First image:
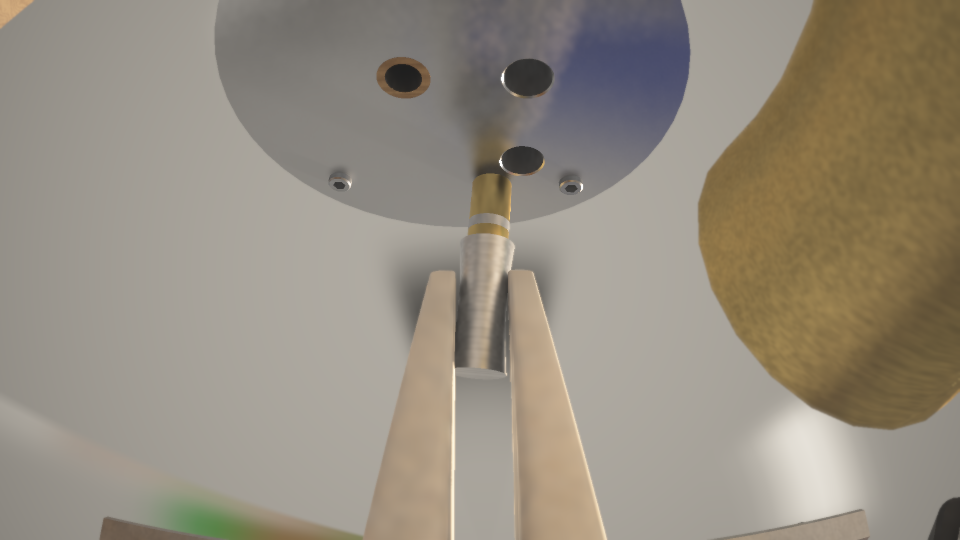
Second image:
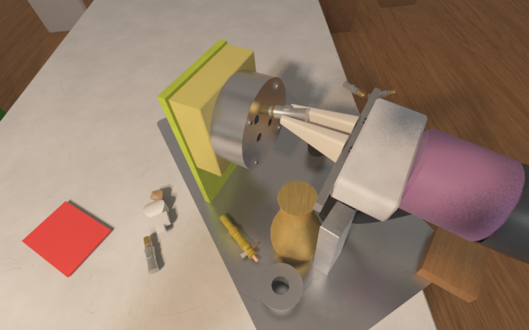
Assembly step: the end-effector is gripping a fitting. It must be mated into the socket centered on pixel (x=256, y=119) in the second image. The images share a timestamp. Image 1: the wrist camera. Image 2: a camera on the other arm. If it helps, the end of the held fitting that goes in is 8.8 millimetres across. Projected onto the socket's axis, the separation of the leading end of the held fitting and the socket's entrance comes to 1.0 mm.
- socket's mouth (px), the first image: [522, 161]
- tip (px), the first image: [492, 183]
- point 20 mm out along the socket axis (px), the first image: [523, 238]
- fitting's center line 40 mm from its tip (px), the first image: [478, 358]
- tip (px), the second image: [260, 109]
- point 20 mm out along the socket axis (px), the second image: [277, 125]
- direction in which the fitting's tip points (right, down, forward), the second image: [-0.89, -0.19, 0.42]
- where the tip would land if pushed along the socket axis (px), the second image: [259, 109]
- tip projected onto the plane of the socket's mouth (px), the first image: [492, 179]
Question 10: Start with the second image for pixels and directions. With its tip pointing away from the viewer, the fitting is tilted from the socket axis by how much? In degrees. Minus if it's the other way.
5
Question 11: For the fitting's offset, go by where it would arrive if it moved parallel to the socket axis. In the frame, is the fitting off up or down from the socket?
up
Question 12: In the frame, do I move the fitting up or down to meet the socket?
down
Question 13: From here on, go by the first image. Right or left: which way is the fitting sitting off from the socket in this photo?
left
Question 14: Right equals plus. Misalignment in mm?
-7 mm
